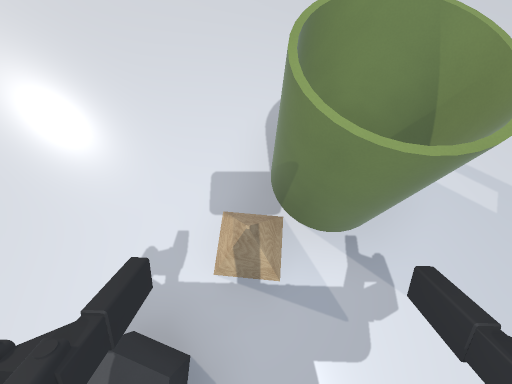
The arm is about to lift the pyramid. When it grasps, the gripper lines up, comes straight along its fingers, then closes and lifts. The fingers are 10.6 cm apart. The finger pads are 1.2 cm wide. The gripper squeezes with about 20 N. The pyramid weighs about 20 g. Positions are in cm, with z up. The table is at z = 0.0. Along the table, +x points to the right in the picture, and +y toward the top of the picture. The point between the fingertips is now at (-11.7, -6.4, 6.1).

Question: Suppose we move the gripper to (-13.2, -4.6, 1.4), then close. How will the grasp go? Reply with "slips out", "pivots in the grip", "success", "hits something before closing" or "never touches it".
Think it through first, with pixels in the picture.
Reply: Open fingertips: (163, 246) and (332, 251)
Their height above the table: 1.4 cm
Way in: clear.
The fingers overlap it by 1.5 cm from their tips.
Width at the pads: 3.5 cm
Once gripped, the pads press on it about 25° from head-on.
Weight: about 20 g
Center of mass: (249, 240)
The pads can hold that.
Answer: success

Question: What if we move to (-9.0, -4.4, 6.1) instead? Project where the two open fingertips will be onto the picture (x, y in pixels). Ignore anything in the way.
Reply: (221, 225) and (460, 232)

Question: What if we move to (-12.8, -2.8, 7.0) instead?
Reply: (132, 185) and (376, 192)

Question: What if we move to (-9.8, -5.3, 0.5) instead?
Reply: (219, 259) and (382, 264)

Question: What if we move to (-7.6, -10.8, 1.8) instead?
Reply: (251, 367) and (458, 374)
